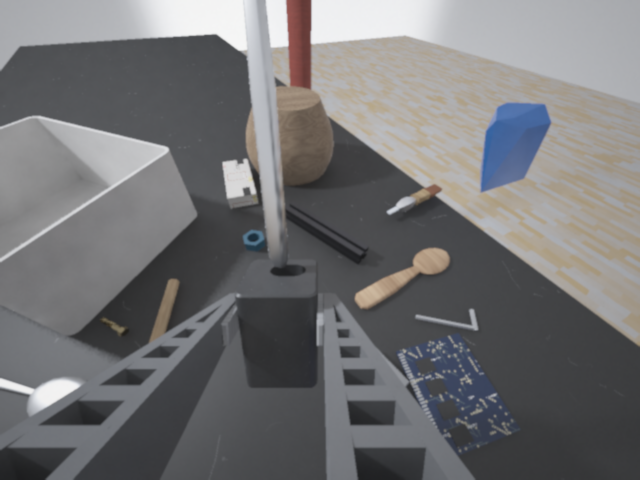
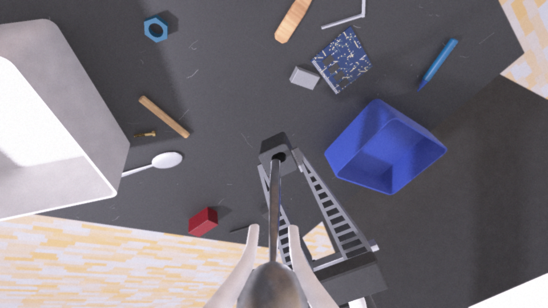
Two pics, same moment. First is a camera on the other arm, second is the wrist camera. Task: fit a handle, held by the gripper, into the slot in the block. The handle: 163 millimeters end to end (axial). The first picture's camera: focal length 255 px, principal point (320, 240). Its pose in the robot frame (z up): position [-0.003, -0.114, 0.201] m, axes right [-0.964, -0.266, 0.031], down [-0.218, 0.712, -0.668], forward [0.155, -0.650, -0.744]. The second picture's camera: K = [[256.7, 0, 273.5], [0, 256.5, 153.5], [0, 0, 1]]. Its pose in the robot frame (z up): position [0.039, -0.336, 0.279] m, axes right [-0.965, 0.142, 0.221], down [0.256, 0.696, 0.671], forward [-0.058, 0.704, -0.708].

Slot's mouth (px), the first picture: (288, 270)
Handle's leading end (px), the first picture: (279, 265)
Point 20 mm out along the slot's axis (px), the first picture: (285, 222)
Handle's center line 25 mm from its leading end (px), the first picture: (273, 204)
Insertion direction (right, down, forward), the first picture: [0.00, 0.93, 0.36]
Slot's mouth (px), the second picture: (278, 158)
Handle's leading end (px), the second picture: (275, 160)
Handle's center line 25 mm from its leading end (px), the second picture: (275, 172)
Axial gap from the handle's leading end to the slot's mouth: 1.9 mm
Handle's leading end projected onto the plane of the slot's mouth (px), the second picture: (275, 159)
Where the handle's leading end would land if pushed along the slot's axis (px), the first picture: (280, 270)

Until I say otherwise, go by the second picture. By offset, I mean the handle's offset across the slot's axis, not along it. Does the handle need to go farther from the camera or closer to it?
Closer to the camera, by 1.3 mm.

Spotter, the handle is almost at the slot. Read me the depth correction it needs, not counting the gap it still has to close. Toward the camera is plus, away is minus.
+1.3 mm

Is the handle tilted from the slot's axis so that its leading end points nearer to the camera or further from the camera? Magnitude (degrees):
Nearer, 2°

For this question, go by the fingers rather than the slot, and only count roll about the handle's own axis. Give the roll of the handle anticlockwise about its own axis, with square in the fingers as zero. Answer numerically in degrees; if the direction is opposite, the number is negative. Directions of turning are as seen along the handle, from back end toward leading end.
2

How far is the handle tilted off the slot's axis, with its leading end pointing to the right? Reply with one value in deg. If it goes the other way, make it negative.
1

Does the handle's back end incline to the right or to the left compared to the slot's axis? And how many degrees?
Left, 1°

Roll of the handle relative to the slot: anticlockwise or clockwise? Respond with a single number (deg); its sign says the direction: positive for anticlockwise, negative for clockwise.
-25

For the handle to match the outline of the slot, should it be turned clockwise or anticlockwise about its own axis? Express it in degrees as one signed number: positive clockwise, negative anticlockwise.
-25

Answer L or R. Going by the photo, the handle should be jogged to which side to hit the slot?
R

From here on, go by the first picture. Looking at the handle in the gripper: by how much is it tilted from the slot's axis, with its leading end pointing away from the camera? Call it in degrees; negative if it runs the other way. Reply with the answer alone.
1
